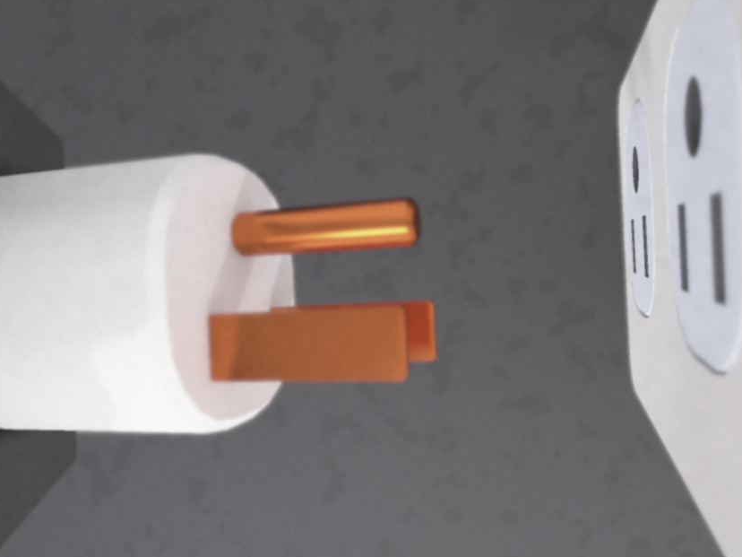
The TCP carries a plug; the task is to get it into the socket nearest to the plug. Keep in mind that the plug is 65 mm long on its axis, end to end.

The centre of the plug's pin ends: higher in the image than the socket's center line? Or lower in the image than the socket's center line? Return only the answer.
lower
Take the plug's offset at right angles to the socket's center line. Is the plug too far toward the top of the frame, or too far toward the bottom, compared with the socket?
Too far toward the bottom
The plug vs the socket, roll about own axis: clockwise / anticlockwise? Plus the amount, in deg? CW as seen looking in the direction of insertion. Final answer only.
3° anticlockwise
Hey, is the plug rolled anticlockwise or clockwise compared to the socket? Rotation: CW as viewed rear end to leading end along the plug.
anticlockwise
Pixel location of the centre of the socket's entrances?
(695, 187)
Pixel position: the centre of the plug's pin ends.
(419, 282)
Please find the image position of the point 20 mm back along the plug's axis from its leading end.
(233, 291)
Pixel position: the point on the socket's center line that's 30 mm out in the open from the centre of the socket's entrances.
(358, 214)
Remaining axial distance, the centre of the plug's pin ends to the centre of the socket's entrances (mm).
24 mm
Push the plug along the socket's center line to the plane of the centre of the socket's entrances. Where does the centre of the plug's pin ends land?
(697, 268)
